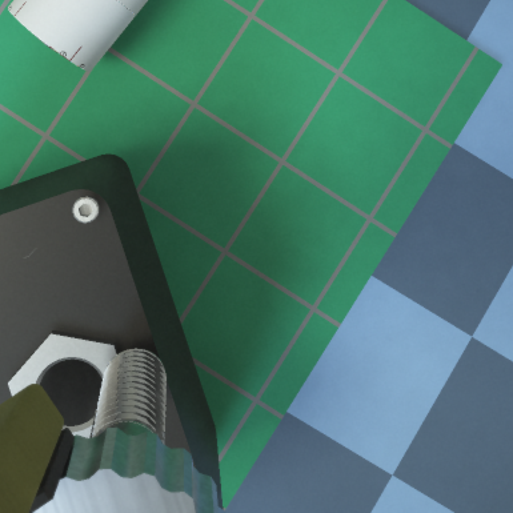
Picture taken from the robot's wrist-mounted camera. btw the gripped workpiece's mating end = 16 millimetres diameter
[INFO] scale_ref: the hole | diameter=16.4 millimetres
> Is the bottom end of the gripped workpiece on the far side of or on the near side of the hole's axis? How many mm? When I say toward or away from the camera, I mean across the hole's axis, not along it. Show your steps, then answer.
Leading end at x=135, y=378, hole at x=70, y=394
Gap along the axis ≈ 0.3 mm
Pushed straight in, it lands at x=135, y=377
Its miss has a component of 30.1 px to the near side
Scale that way ≈ 4.13 px/mm
Offset = 30.1 / 4.13 = 7.3 mm
Answer: 7.3 mm to the near side
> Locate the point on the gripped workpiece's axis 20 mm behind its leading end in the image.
x=129, y=422
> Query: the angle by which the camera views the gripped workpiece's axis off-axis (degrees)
26
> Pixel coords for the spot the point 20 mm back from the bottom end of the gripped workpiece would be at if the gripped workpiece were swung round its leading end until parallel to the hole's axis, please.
x=128, y=421
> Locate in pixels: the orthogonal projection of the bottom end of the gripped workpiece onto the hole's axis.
x=70, y=395
